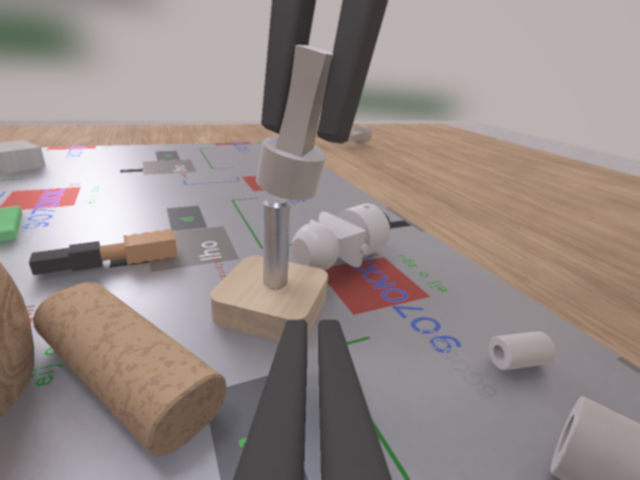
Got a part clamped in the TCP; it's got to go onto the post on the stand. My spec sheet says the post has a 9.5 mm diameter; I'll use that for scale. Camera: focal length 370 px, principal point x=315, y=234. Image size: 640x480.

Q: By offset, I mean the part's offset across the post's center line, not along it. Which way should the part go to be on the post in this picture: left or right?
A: left
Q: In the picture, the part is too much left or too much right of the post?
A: Too much right
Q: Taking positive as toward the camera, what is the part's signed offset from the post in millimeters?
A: +2.3 mm
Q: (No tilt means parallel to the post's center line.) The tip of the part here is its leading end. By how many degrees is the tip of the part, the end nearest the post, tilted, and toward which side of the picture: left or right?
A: 10° to the left
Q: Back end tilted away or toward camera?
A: toward
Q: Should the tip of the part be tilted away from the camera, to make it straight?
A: No
